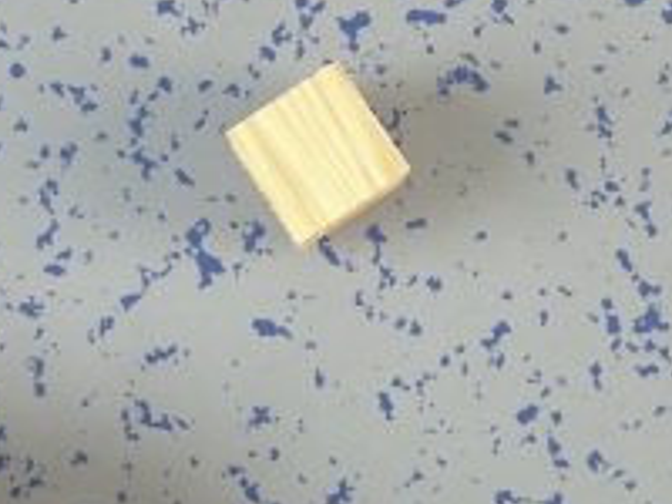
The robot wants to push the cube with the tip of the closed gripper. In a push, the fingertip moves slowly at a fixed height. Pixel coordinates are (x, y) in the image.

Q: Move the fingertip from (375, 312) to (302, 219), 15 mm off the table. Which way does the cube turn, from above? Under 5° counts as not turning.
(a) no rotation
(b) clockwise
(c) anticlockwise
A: b
